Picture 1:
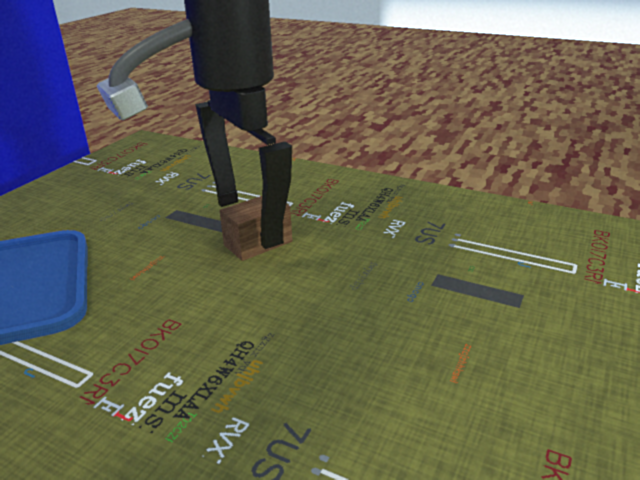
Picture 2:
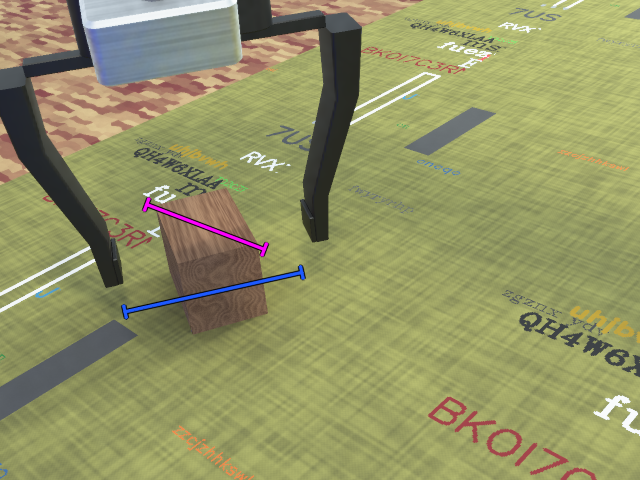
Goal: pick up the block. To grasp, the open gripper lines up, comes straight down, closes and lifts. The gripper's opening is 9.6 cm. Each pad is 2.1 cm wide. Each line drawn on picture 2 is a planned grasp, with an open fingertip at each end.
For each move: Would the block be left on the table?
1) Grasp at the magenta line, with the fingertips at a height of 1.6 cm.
Yes.
